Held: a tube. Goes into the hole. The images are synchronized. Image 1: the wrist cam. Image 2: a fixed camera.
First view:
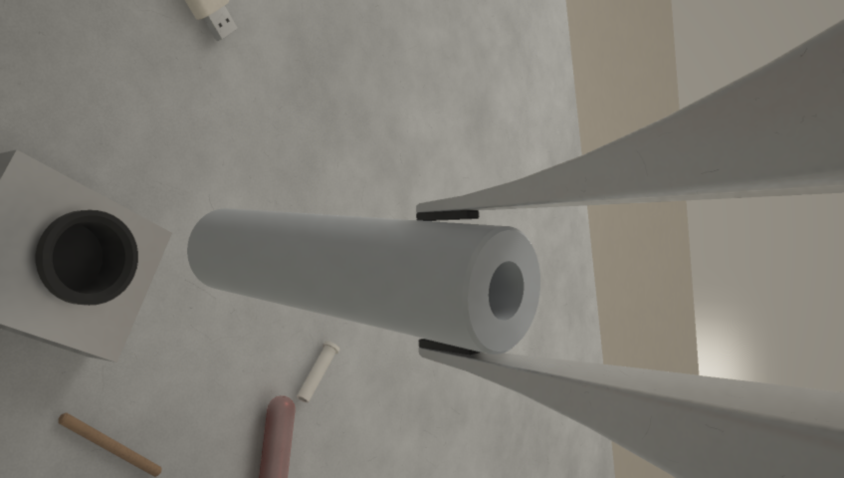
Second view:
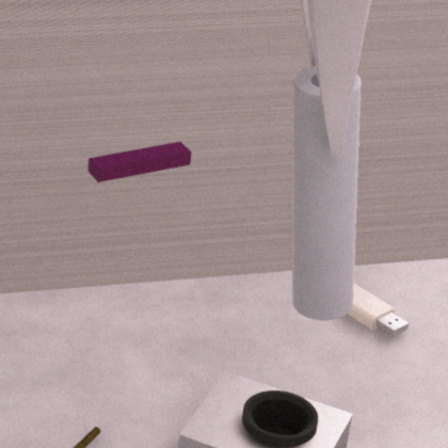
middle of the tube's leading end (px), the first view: (226, 249)
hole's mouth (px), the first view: (93, 257)
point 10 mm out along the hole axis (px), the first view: (107, 257)
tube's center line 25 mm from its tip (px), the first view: (270, 255)
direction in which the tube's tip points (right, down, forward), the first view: [-0.72, -0.07, 0.69]
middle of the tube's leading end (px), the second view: (322, 301)
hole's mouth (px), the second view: (280, 413)
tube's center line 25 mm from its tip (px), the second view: (323, 255)
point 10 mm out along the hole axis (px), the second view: (283, 396)
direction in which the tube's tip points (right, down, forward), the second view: [0.10, 0.80, 0.59]
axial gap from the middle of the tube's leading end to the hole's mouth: 61.0 mm
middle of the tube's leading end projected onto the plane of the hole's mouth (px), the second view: (304, 411)
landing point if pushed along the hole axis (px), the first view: (123, 249)

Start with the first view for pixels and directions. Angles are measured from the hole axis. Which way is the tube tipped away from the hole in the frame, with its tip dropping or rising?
rising

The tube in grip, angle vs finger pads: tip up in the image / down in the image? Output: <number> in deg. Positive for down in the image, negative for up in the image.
-4

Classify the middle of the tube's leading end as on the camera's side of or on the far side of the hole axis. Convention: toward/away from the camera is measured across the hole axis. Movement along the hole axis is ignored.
far side

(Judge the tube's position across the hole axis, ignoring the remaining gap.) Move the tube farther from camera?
No

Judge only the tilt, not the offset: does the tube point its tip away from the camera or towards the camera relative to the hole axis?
away

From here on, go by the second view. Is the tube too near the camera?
No

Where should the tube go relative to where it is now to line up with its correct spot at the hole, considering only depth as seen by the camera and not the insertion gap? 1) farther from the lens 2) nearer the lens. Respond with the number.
2
